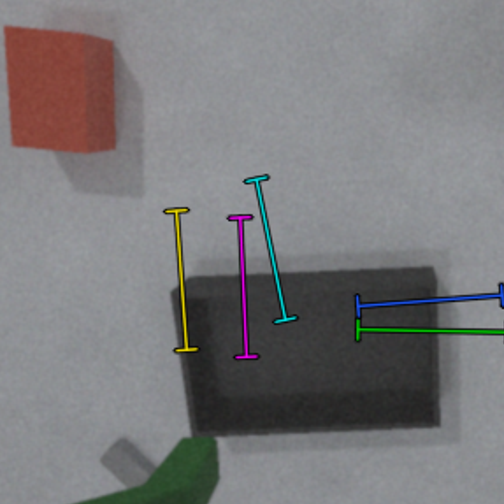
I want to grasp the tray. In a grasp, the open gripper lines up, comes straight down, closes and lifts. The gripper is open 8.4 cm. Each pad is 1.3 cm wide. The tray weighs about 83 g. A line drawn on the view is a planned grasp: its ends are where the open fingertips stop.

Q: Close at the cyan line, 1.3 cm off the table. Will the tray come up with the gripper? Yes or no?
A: Yes
